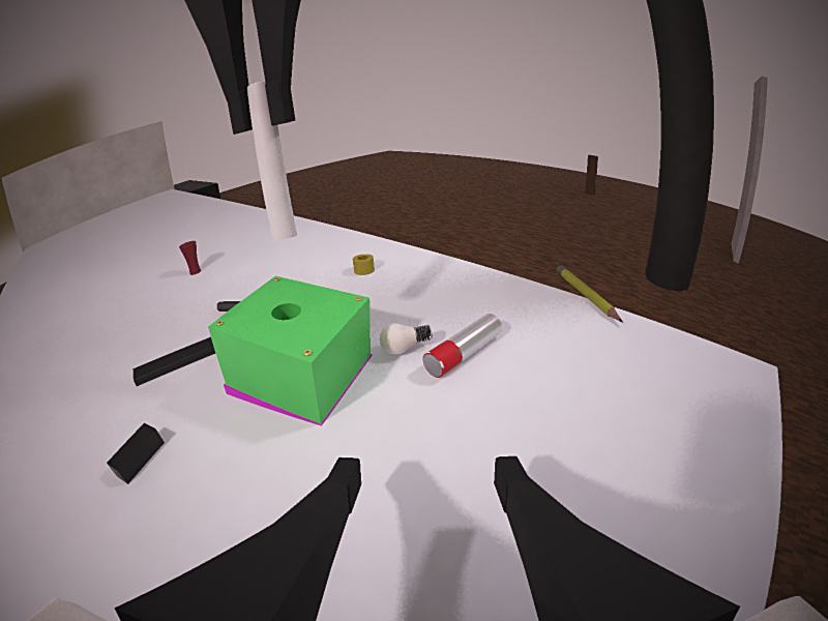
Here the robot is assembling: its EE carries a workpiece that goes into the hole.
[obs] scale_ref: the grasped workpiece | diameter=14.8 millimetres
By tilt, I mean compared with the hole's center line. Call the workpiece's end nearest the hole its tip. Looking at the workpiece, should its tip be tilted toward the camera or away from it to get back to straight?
away
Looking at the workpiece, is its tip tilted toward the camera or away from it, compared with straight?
toward
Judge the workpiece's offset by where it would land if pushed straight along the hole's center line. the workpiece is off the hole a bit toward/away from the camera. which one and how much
away, 7.3 mm
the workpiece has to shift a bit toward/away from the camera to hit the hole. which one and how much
toward, 7.3 mm
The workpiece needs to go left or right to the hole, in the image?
Left
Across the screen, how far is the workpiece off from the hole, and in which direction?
4.6 mm to the right
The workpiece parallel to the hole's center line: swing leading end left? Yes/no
yes
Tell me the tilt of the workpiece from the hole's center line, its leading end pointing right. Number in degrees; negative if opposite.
6
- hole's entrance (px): (286, 311)
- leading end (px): (285, 238)
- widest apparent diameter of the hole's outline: 30 px
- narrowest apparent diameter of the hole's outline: 16 px
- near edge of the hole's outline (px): (287, 319)
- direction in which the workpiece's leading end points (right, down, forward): [0.15, 0.94, 0.31]
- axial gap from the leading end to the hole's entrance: 45.2 mm
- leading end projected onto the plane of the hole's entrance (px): (292, 304)
